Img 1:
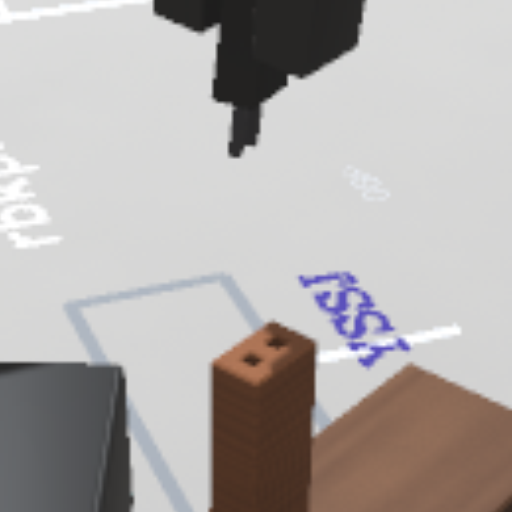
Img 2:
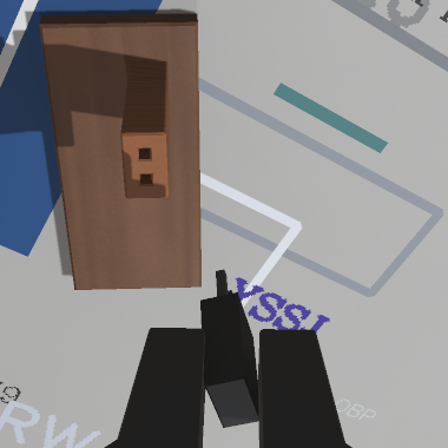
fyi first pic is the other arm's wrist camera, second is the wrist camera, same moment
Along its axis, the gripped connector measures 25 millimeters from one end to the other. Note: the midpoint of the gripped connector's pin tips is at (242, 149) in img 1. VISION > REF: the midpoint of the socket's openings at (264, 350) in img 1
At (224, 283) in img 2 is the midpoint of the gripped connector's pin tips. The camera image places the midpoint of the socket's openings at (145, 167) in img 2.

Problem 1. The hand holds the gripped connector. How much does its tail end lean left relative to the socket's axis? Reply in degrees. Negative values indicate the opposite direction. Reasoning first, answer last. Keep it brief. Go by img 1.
Tip at (242, 149)
10 mm back along its center line: (251, 79)
If it were straight, that would be at (244, 82)
The difference has a component of 6.6 px right
At about 7.64 px/mm, that's 6.6 / 7.64 = 0.9 mm
Its tail end leans asin(0.9 / 10) = 5° that way, so its tip points left
=> -5

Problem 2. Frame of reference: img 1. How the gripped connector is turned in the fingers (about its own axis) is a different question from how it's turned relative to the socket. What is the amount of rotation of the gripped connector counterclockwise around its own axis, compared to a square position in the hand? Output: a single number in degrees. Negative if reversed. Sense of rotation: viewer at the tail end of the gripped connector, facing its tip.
+14

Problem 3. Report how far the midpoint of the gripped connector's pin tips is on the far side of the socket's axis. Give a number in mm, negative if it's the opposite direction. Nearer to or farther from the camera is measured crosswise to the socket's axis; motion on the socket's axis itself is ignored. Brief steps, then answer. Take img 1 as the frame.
Img 1: tip at (242, 149), socket at (264, 350)
Img 2: tip at (224, 283), socket at (145, 167)
Let g be the gap along the axis, d the offset away from img 1's camera, and s the offset to the right in img 1
s ≈ -3.6 mm
In img 1 it looks 26.6 mm out along the axis: 0.82 g + 0.57 d = 26.6
In img 2 it looks 14.7 mm across the axis (right is positive): 0.7 d - 0.72 s = 14.7
Solving: g = 20.4 mm, d = 17.3 mm
=> +17.3

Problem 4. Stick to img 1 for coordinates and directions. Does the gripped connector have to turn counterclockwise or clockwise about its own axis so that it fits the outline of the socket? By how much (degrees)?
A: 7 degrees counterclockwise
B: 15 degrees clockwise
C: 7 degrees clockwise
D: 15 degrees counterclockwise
B

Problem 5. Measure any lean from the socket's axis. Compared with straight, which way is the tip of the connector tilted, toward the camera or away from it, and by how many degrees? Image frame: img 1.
Toward the camera, 7°

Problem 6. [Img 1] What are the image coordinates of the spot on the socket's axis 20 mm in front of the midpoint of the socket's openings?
(269, 219)

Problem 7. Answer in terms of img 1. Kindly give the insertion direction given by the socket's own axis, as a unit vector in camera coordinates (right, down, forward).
[-0.03, 0.83, 0.55]

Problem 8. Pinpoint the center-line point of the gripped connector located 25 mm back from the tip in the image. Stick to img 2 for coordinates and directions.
(233, 402)

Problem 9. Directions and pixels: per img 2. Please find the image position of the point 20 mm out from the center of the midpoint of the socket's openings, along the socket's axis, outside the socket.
(141, 226)

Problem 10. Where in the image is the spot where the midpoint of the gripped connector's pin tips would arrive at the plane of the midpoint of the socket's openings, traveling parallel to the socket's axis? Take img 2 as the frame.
(219, 220)

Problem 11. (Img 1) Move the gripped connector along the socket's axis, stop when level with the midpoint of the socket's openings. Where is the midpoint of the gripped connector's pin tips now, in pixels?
(239, 278)
